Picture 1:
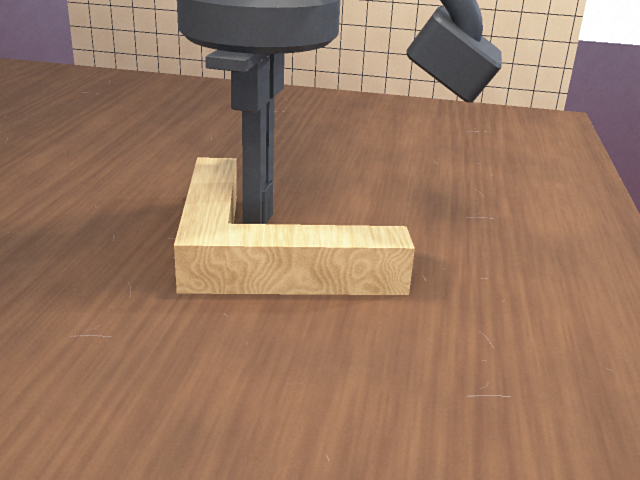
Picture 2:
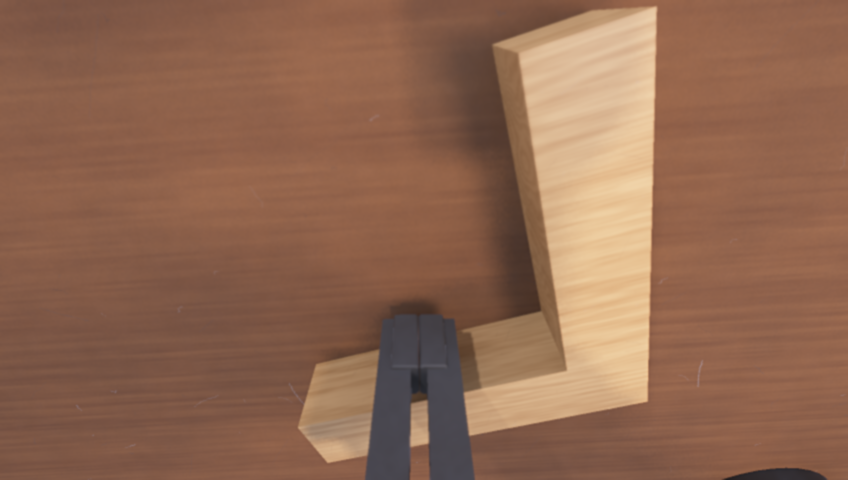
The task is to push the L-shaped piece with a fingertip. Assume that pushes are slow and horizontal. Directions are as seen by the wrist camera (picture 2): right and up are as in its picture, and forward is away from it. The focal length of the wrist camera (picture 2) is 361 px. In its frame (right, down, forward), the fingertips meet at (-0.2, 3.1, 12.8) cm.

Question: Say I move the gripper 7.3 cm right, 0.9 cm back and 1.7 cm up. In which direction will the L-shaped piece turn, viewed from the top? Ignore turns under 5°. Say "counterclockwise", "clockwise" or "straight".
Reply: straight
